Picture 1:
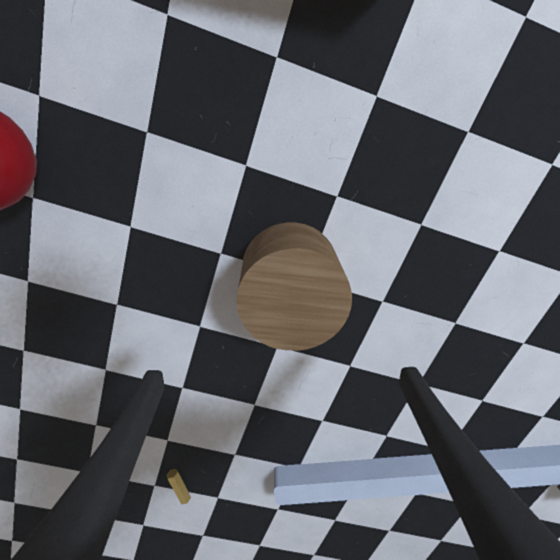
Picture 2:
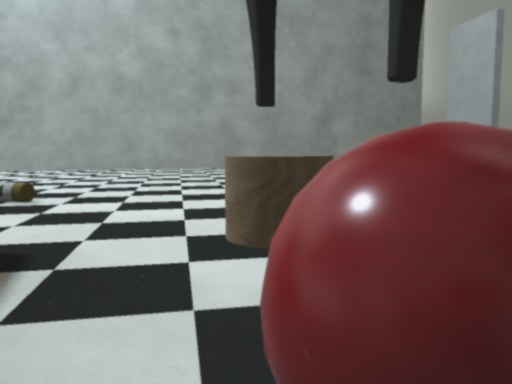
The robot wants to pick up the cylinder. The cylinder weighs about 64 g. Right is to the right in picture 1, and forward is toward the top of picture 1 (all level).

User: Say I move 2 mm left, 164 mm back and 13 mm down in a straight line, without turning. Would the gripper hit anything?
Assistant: No
